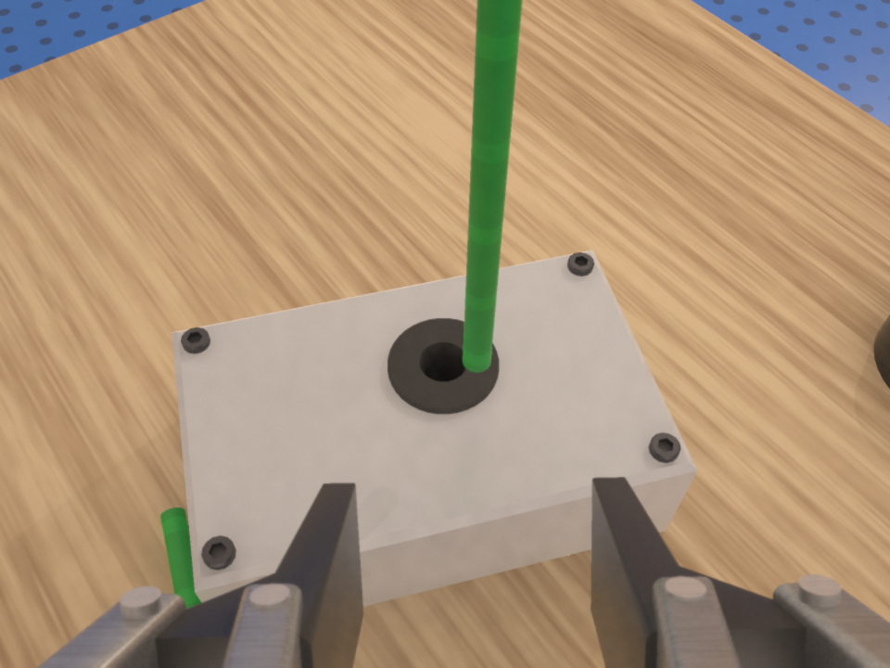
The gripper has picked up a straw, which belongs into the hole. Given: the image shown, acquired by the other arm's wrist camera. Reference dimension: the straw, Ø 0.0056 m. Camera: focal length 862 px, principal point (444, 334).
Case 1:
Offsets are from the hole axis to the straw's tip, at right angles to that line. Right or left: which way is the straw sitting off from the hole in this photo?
right
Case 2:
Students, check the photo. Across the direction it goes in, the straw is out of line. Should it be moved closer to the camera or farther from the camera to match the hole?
Farther
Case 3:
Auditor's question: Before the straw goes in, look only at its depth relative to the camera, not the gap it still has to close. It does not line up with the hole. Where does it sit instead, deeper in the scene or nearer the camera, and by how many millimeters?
Nearer the camera, 8.8 mm
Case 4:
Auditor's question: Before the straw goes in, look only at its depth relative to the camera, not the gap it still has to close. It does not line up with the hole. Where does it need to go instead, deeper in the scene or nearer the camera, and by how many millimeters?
Deeper in the scene, 8.8 mm
